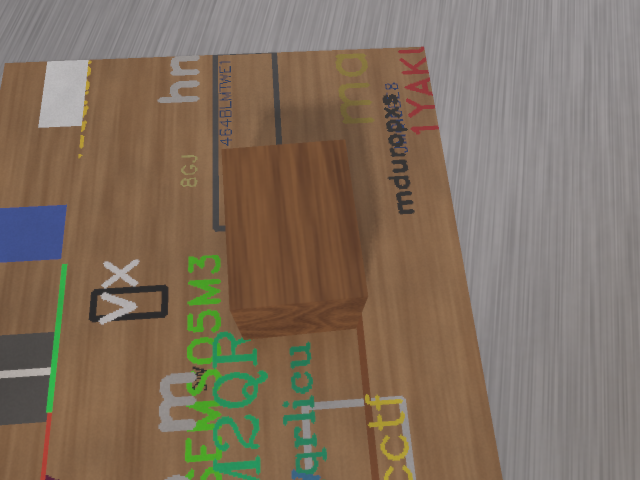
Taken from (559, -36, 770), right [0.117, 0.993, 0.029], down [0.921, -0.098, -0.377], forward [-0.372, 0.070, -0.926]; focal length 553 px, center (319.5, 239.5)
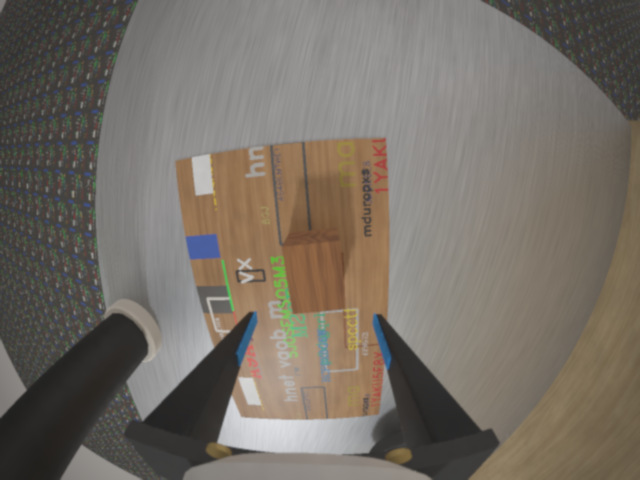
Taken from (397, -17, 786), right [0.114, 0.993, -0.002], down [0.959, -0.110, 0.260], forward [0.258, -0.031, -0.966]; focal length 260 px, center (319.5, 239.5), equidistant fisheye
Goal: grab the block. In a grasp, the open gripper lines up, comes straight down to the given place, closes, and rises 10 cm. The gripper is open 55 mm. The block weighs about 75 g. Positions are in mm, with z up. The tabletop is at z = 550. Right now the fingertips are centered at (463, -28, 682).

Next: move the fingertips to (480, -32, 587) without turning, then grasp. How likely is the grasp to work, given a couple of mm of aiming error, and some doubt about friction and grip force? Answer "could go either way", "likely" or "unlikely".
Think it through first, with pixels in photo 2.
Open fingertips: (281, 274) and (347, 275)
Their height above the table: 37 mm
Way in: clear.
The fingers overlap it by 9 mm from their tips.
Width at the pads: 45 mm
Once gripped, the pads press on it about 5° from head-on.
Weight: about 75 g
Center of mass: (315, 269), 1 mm horizontally from the middle of where it's gripped
The pads can hold that.
Answer: likely

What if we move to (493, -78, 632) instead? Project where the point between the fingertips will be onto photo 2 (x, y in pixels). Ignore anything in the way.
(252, 320)

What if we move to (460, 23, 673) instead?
(414, 292)

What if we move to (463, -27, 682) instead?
(317, 318)

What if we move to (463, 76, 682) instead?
(505, 286)

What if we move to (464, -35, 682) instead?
(300, 321)

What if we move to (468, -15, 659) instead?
(339, 301)

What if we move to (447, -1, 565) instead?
(345, 227)

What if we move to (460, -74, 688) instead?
(217, 325)
